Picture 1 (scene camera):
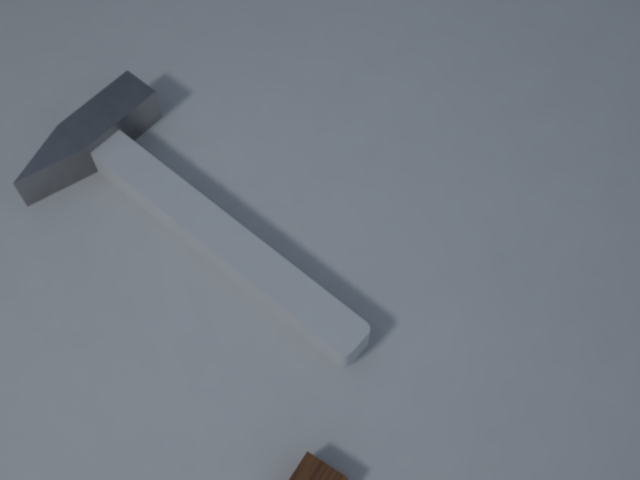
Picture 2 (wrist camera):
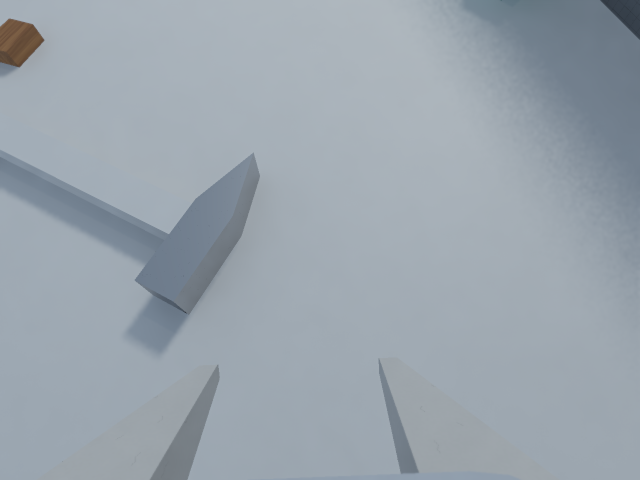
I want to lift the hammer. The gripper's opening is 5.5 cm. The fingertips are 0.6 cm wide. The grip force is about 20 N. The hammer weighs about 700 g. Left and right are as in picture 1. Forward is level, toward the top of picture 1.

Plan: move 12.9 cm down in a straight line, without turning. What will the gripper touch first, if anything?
The table
